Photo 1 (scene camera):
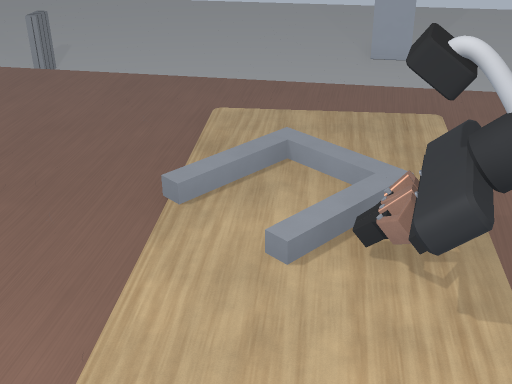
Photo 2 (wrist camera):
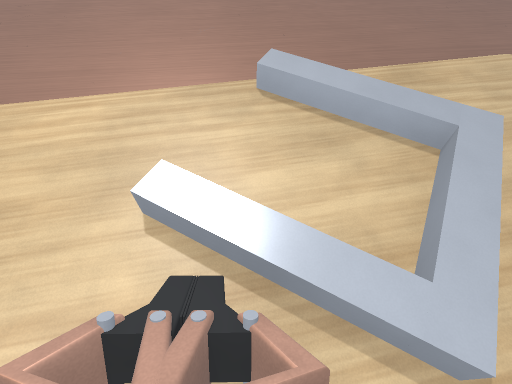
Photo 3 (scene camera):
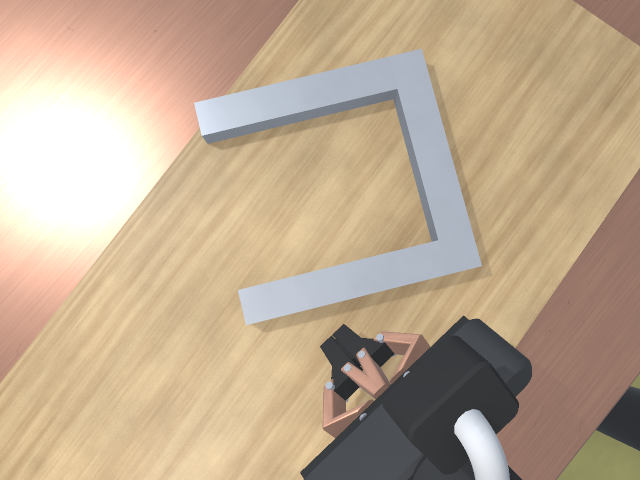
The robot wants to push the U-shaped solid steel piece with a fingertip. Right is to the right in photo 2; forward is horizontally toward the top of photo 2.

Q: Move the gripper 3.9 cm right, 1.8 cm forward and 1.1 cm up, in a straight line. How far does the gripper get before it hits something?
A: About 2.7 cm
